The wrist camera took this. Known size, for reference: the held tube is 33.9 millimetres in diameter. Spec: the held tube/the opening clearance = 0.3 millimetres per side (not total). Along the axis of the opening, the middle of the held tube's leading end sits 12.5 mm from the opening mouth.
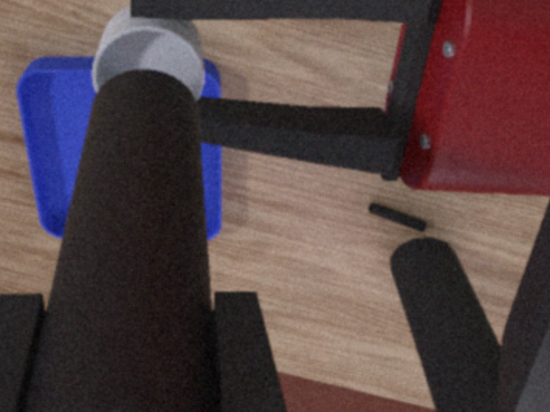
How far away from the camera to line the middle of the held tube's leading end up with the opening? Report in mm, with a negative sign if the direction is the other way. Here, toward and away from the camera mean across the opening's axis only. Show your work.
Tip at (145, 115), opening at (148, 78)
Gap along the axis ≈ 12.5 mm
Pushed straight in, it lands at (147, 95)
Its miss has a component of 16.8 px away from the camera
Scale that way ≈ 2.63 px/mm
Offset = 16.8 / 2.63 = 6.4 mm
=> -6.4
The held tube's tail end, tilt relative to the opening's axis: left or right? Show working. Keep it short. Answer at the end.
Tip at (145, 115)
50 mm back along its center line: (135, 237)
If it were straight, that would be at (131, 229)
The difference has a component of 5.9 px right
At about 4.24 px/mm, that's 5.9 / 4.24 = 1.4 mm
Its tail end leans asin(1.4 / 50) = 2° that way, so its tip points left
=> right
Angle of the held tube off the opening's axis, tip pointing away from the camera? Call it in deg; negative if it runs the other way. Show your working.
Tip at (145, 115)
50 mm back along its center line: (135, 237)
If it were straight, that would be at (131, 229)
The difference has a component of 7.7 px away from the camera
At about 3.25 px/mm, that's 7.7 / 3.25 = 2.4 mm
Its tail end leans asin(2.4 / 50) = 3° that way, so its tip points toward the camera
=> -3
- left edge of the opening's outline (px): (95, 71)
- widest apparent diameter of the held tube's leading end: 108 px
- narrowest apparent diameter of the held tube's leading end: 88 px
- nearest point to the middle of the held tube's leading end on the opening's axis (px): (145, 97)
